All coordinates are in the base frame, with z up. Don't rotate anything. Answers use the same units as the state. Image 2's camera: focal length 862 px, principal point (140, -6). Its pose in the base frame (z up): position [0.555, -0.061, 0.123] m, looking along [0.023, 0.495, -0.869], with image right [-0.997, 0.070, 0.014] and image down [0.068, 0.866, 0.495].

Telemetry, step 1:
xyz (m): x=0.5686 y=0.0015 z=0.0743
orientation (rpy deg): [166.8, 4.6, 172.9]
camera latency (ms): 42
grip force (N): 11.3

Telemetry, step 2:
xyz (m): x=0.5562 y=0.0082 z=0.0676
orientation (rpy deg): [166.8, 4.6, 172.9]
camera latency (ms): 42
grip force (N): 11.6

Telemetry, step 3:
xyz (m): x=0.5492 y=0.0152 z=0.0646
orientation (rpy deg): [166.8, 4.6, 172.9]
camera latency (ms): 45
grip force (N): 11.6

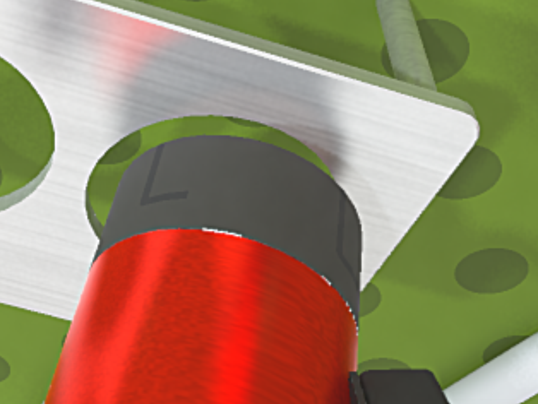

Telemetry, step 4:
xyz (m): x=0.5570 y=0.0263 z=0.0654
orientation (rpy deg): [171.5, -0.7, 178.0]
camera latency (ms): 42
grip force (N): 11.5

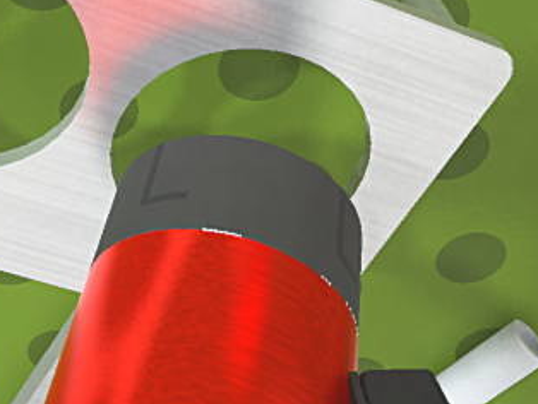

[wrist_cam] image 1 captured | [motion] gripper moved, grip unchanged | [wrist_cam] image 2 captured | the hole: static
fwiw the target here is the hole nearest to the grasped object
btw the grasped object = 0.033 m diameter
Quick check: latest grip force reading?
11.5 N
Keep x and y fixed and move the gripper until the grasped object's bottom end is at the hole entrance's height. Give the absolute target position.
x=0.5570 y=0.0263 z=0.0589
